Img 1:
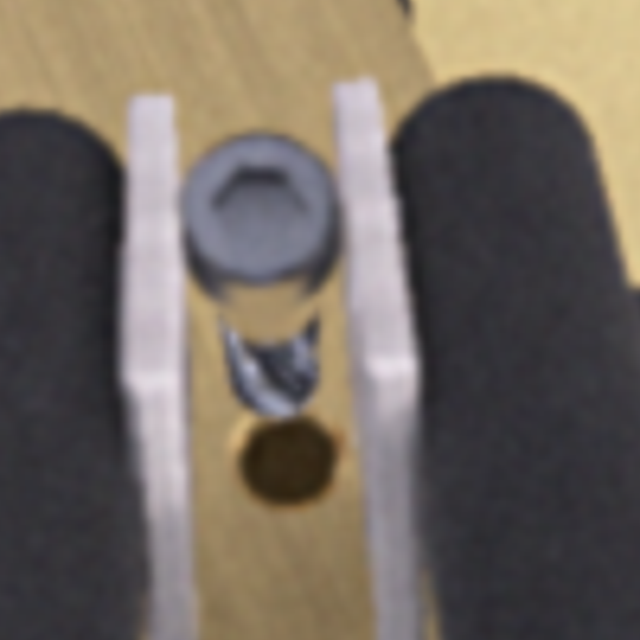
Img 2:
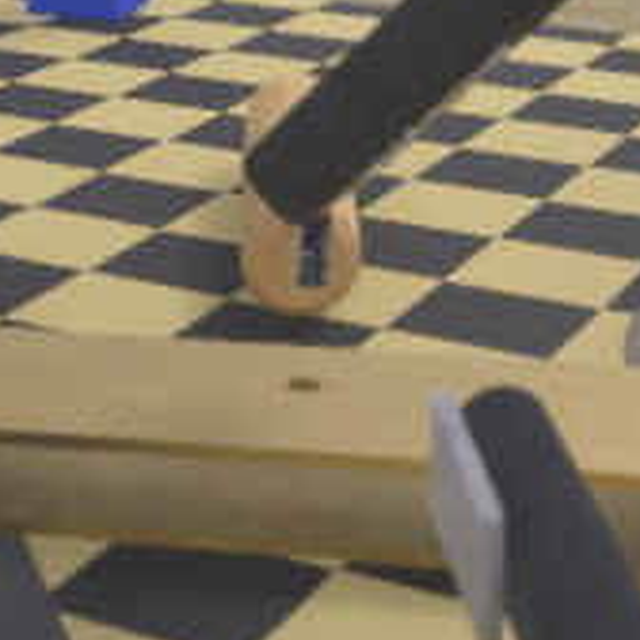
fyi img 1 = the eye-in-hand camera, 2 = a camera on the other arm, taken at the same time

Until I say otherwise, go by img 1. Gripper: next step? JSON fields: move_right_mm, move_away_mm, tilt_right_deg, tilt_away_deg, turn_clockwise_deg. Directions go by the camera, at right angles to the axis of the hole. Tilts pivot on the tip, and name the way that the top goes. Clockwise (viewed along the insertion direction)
{"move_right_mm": 0.4, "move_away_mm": 0.5, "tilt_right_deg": 1, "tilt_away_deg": 0, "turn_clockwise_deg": 0}
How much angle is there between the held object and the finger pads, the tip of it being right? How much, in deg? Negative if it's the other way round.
1
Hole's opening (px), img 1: (287, 455)
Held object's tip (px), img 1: (274, 375)
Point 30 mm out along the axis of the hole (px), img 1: (274, 229)
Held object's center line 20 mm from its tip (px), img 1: (258, 208)
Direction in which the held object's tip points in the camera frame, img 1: [0.11, 0.30, 0.95]
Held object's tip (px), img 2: (311, 284)
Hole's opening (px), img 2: (302, 383)
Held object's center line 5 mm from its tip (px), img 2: (314, 244)
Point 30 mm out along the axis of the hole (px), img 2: (318, 147)
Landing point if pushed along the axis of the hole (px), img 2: (304, 385)
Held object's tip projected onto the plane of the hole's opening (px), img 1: (280, 465)
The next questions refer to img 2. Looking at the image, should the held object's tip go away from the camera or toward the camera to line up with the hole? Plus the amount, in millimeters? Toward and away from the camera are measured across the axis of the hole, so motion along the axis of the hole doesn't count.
0 mm
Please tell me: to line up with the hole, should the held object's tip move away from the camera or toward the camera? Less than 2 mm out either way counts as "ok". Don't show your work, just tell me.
ok
